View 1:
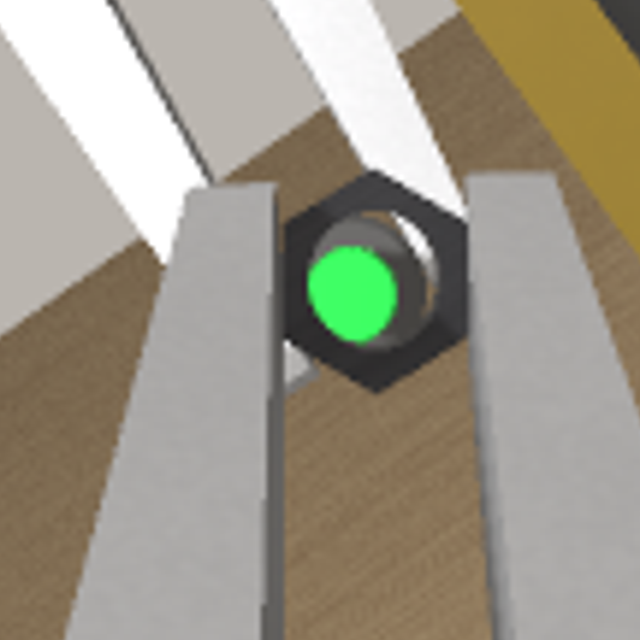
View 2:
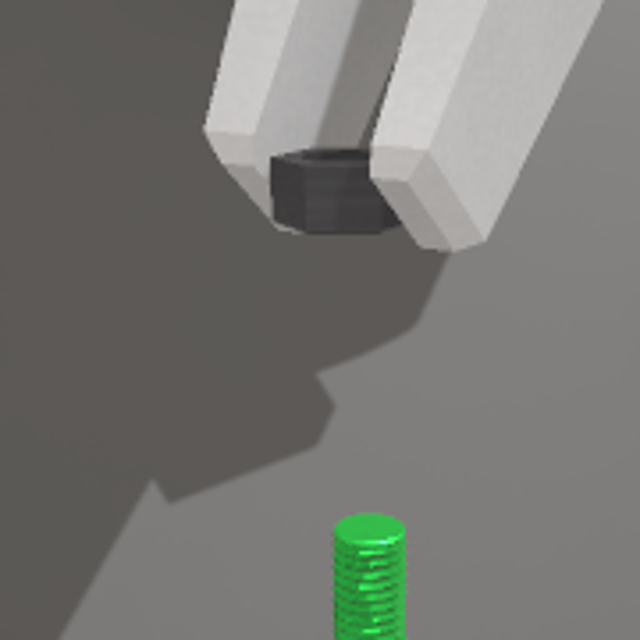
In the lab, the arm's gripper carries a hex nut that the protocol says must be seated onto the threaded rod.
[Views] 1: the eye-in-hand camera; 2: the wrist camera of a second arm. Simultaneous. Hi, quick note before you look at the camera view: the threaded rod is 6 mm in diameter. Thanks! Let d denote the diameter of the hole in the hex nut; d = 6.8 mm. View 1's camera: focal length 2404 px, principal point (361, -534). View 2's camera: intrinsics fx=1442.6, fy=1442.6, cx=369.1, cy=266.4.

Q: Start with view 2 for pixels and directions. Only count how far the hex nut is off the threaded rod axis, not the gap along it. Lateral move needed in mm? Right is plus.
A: 1.8 mm
